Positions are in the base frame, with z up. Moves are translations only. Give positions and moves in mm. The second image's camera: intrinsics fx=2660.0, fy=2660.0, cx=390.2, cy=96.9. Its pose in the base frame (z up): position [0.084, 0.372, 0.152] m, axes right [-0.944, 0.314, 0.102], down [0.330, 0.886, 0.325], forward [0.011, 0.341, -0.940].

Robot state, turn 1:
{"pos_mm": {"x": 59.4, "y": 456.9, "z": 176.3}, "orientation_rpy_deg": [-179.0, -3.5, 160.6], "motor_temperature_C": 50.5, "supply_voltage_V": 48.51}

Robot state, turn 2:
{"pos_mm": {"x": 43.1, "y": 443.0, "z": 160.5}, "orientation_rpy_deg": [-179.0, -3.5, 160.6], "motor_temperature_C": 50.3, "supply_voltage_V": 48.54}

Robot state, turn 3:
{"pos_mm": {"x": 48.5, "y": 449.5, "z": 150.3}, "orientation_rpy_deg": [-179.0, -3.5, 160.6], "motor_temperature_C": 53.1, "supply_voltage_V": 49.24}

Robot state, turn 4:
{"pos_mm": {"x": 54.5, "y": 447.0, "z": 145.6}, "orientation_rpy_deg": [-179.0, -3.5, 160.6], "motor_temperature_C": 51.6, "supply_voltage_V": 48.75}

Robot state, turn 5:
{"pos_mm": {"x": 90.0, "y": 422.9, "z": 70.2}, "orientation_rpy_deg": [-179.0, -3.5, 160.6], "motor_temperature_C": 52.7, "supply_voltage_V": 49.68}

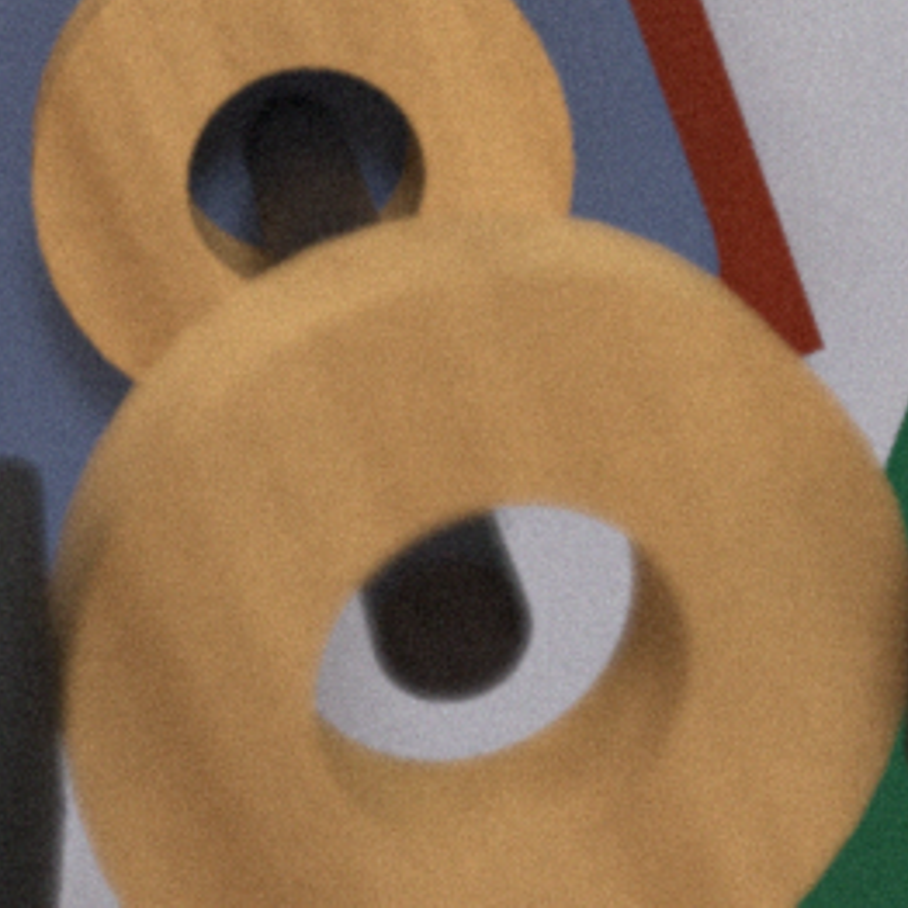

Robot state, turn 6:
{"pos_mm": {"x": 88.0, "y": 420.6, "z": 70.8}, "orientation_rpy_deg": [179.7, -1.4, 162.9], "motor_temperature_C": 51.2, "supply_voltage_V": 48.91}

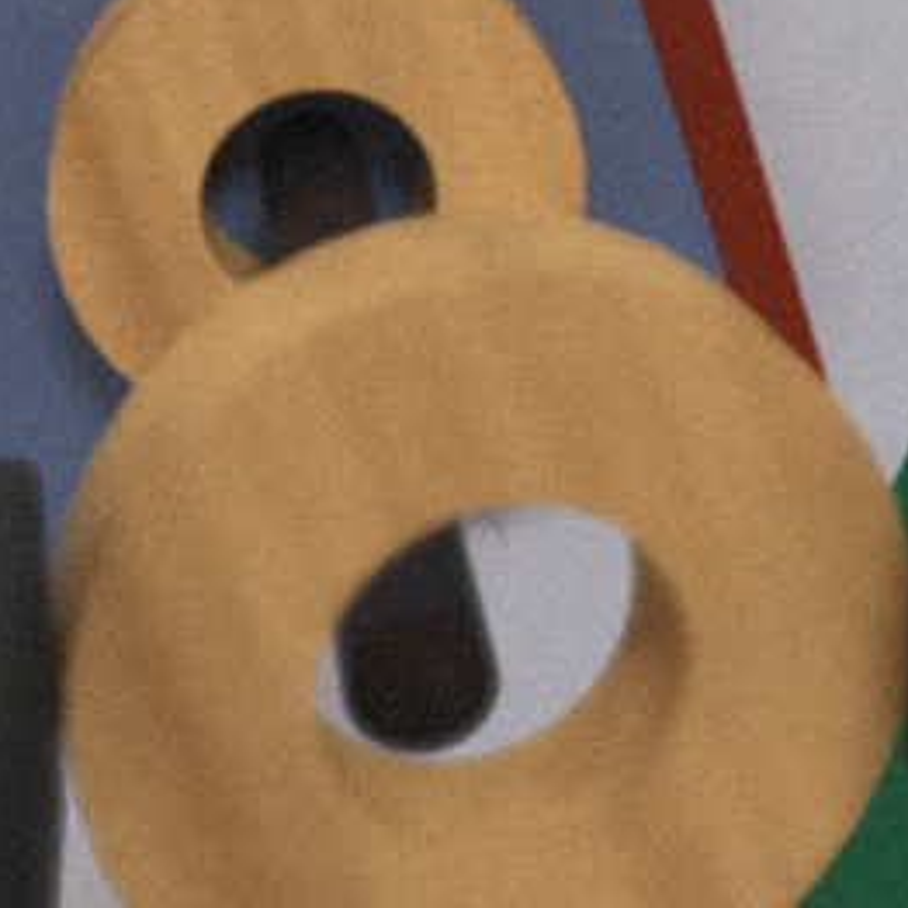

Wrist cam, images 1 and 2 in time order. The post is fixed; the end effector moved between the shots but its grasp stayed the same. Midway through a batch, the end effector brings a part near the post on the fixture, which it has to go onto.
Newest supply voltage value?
48.91 V

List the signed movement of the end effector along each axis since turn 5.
{"x": -2.0, "y": -2.3, "z": 0.6}
